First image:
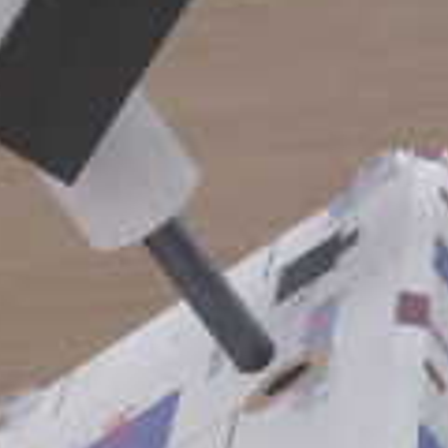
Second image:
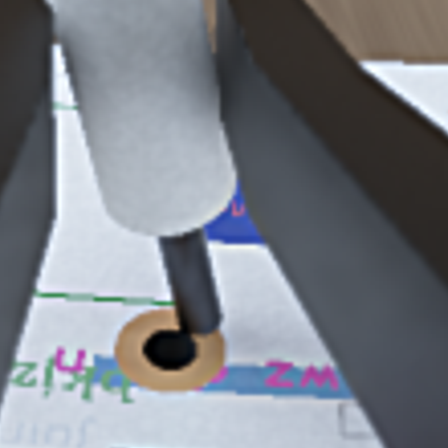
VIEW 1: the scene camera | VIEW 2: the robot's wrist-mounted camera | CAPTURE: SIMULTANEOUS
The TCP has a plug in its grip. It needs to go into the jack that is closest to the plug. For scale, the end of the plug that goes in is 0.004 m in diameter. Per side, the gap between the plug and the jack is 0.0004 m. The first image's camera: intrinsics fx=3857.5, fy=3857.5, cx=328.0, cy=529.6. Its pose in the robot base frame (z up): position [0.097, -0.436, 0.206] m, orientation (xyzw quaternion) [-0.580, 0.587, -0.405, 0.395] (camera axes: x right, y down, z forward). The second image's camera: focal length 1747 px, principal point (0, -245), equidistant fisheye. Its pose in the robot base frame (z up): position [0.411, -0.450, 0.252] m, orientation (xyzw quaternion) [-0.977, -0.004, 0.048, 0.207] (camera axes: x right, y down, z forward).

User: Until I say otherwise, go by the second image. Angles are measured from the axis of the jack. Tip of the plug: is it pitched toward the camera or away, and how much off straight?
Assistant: Away, 2°
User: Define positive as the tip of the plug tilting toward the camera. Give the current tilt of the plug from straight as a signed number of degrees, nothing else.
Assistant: -2
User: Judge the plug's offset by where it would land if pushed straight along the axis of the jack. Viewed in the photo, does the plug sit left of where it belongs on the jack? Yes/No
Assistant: No
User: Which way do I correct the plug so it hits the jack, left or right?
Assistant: left
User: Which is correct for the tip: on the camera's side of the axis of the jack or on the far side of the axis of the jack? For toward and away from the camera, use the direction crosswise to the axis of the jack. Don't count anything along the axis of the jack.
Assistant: far side
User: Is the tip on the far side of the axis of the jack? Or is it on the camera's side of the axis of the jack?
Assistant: far side
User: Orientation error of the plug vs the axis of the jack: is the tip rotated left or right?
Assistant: right
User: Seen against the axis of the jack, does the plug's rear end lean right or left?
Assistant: left
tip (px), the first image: (260, 363)
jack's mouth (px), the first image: (287, 379)
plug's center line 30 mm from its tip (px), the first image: (64, 97)
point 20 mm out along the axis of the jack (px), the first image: (152, 192)
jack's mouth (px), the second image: (170, 349)
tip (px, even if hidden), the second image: (201, 322)
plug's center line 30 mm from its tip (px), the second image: (143, 77)
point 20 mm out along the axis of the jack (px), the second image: (181, 190)
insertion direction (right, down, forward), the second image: [0.02, 0.85, 0.52]
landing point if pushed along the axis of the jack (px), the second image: (200, 336)
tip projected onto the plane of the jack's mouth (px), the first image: (272, 380)
